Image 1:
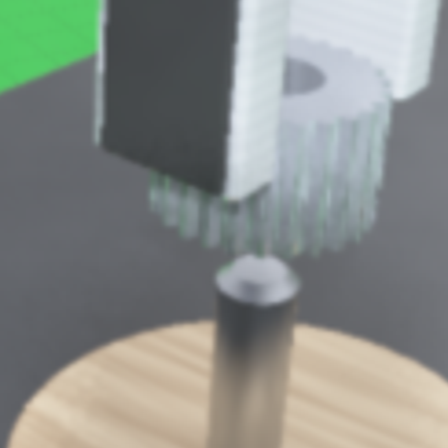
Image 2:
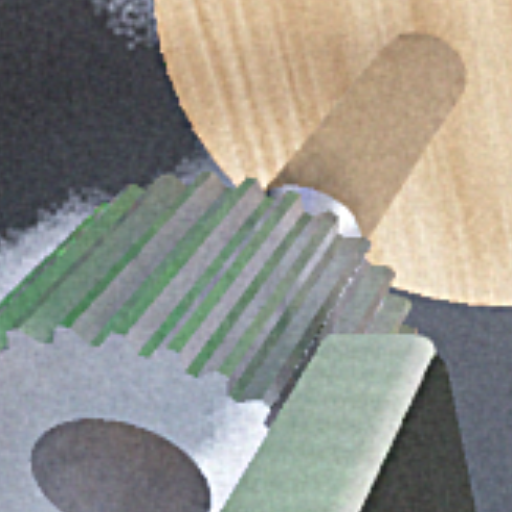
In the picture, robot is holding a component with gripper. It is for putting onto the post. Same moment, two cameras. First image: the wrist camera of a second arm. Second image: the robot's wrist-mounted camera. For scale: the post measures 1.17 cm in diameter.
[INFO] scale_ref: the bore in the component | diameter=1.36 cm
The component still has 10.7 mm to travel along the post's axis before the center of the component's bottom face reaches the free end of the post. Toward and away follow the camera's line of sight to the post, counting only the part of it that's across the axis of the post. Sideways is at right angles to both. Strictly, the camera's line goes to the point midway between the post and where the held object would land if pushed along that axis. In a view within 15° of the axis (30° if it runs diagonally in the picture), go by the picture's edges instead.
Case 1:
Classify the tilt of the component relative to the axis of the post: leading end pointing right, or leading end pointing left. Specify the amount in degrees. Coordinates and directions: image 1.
0°
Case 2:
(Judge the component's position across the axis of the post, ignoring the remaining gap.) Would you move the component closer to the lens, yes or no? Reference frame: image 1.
Yes
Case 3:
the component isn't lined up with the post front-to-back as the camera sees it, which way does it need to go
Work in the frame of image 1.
forward, toward the camera
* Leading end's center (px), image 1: (263,200)
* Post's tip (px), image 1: (259,269)
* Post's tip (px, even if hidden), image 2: (295,244)
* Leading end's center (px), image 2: (246,311)
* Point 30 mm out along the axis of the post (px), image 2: (115,489)
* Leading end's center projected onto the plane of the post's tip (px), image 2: (298,239)
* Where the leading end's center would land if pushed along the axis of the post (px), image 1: (257,266)
